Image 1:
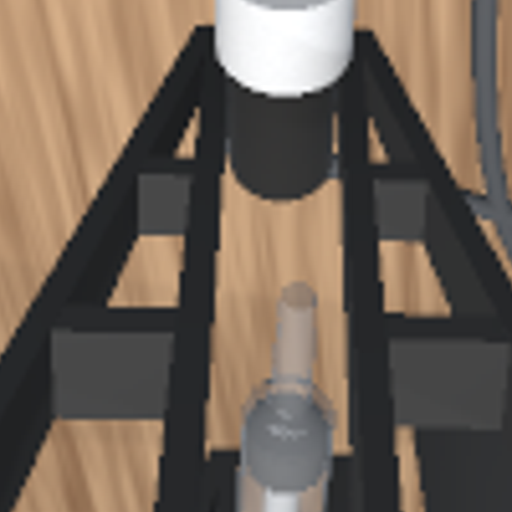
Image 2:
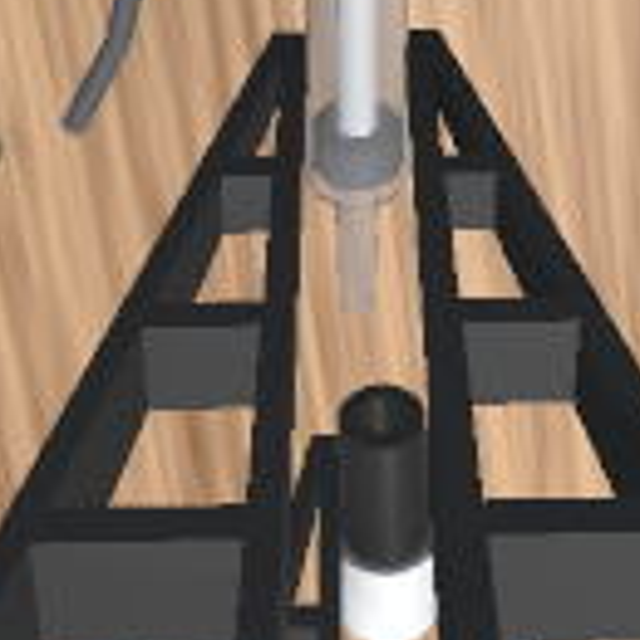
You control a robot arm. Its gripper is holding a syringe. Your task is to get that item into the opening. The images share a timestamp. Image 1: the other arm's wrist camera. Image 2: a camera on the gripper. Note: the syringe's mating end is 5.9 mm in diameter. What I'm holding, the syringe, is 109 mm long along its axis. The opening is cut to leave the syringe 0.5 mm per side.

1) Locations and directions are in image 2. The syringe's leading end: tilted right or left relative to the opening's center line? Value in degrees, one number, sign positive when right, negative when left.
-2
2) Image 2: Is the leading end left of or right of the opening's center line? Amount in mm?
Left, 3 mm
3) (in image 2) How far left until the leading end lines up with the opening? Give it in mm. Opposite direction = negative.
-3
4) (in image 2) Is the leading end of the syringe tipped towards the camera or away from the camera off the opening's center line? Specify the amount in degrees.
Away, 8 degrees
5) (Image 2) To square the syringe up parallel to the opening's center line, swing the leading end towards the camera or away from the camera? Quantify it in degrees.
Towards, 8 degrees
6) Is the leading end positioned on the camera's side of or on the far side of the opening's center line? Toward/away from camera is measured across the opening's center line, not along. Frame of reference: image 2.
Camera's side
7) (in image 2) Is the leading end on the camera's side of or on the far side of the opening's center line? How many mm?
Camera's side, 4 mm
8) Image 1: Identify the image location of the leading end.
x=298, y=295
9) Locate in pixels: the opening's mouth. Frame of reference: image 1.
x=280, y=160
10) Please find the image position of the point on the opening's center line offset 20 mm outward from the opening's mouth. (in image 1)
x=277, y=259
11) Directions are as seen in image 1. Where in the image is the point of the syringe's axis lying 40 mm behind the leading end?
x=282, y=499
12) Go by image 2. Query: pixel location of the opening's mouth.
x=381, y=414
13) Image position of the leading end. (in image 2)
x=356, y=304
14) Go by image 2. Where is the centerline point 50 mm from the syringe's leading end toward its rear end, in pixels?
x=356, y=1
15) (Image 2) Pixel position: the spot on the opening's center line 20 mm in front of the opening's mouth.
x=377, y=296
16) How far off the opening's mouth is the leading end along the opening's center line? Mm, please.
22 mm
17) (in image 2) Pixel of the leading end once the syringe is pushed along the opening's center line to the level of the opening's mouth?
x=362, y=435
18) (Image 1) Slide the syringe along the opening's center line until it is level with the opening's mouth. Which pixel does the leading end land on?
x=303, y=186
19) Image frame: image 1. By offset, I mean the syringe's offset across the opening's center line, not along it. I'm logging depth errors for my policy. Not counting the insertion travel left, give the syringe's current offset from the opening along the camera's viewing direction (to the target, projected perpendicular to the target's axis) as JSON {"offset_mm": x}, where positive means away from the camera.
{"offset_mm": -4}
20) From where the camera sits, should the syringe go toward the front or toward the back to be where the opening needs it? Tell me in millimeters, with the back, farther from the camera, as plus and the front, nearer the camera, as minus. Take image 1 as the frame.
+4 mm
